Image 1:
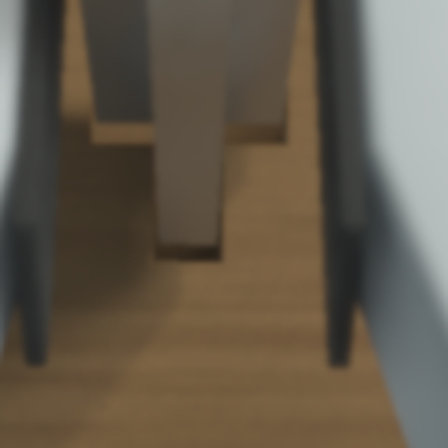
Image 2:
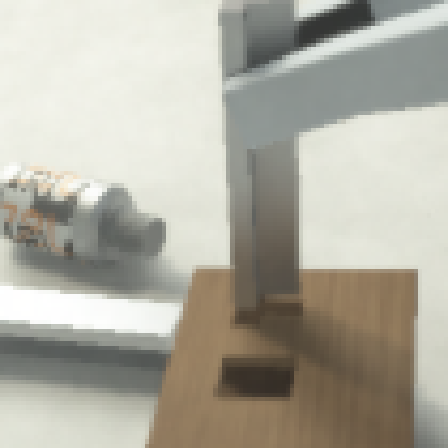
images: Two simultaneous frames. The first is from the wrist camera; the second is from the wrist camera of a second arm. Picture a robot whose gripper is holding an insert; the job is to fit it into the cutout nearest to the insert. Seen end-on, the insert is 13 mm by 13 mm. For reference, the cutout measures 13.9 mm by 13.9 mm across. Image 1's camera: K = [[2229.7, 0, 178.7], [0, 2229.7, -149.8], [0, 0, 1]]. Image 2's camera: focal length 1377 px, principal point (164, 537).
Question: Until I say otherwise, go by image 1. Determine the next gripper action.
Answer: It's lined up and straight, so push it straight in.
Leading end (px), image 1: (188, 151)
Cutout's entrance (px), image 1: (187, 164)
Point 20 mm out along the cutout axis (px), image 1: (189, 83)
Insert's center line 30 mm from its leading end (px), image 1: (189, 14)
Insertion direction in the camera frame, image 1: [0.00, 0.38, 0.92]
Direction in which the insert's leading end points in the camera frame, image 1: [0.00, 0.38, 0.92]
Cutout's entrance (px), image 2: (269, 307)
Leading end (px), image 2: (268, 291)
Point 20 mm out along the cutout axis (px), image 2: (266, 220)
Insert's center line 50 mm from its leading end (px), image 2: (260, 51)
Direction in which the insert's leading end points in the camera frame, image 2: [0.08, 0.75, 0.65]
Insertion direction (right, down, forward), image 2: [0.08, 0.76, 0.65]
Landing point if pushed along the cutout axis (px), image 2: (269, 307)
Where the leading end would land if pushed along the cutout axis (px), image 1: (188, 165)

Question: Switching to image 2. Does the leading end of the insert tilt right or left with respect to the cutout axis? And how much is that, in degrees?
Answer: 0 deg

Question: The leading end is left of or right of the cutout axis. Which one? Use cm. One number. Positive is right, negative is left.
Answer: 0.00
